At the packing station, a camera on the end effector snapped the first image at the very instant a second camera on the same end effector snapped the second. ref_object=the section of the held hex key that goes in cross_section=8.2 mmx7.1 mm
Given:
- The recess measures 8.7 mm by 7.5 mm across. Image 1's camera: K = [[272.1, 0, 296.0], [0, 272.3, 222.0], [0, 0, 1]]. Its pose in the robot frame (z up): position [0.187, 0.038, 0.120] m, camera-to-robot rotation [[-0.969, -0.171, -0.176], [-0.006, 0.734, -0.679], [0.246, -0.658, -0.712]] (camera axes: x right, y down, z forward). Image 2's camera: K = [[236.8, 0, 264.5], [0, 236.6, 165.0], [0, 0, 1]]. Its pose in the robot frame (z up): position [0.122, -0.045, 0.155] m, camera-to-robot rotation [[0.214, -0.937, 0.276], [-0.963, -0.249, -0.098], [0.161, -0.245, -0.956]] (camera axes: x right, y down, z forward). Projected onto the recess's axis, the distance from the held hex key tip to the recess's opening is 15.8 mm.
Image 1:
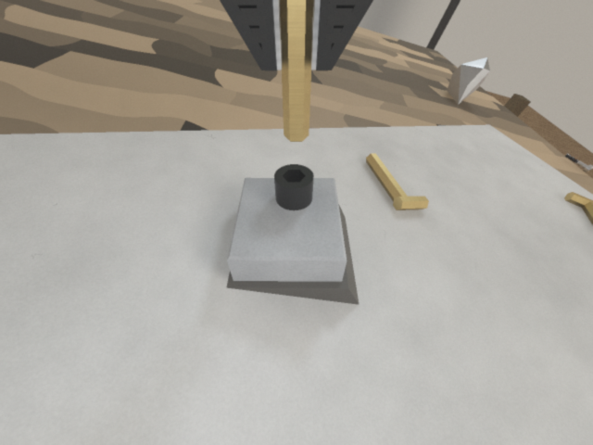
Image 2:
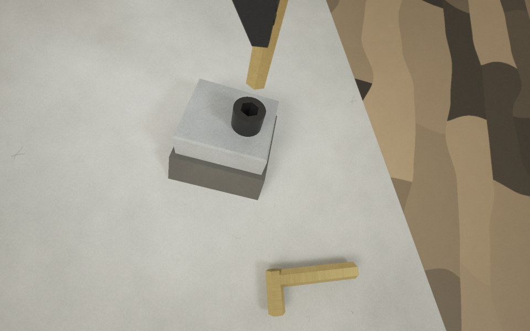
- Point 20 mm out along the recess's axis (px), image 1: (293, 124)
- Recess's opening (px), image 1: (293, 175)
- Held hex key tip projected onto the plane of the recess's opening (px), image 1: (296, 175)
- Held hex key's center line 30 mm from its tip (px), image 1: (296, 25)
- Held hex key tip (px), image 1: (296, 136)
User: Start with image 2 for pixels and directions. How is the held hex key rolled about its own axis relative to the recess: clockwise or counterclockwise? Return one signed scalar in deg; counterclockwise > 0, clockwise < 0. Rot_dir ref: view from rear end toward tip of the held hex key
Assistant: 0
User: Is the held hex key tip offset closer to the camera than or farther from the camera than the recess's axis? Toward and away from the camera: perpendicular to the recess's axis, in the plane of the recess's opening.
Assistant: Closer
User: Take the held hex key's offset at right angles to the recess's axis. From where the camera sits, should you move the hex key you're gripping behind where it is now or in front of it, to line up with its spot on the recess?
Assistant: Behind
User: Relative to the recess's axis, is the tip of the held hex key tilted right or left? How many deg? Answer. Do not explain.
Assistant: 0 degrees
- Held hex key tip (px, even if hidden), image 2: (255, 83)
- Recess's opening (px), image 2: (249, 109)
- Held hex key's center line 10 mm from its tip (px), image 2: (260, 61)
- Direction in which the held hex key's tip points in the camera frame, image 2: [-0.21, 0.47, 0.86]
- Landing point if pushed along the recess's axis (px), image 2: (249, 110)
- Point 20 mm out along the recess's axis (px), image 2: (258, 72)
